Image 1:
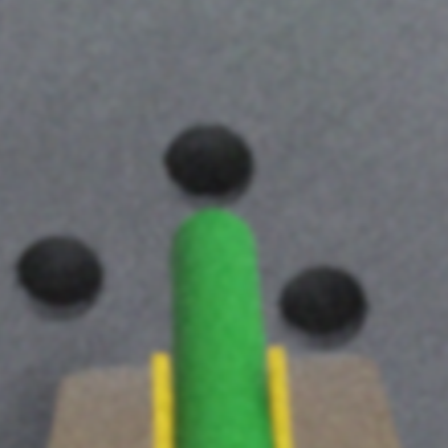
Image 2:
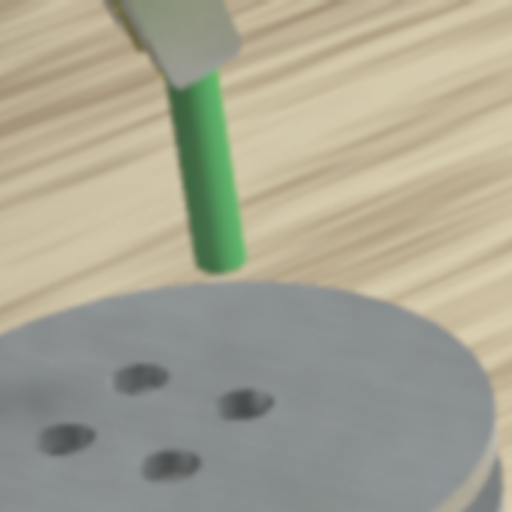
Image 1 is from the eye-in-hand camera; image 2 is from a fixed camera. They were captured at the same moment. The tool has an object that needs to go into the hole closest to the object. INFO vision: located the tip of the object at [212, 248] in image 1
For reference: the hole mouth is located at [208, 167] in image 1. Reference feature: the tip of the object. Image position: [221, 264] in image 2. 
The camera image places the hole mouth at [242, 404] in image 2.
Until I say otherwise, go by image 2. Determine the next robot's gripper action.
It's lined up and straight, so guide it straight in.
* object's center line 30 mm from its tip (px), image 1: [222, 430]
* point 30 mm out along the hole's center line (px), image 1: [216, 315]
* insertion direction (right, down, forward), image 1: [-0.04, -0.21, 0.98]
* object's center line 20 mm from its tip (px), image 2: [195, 97]
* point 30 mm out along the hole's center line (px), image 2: [205, 164]
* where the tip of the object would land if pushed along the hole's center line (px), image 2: [243, 404]
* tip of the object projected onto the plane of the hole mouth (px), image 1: [208, 166]
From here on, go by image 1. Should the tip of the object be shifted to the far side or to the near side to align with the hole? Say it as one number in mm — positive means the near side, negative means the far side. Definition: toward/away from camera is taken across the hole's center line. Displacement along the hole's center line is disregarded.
0
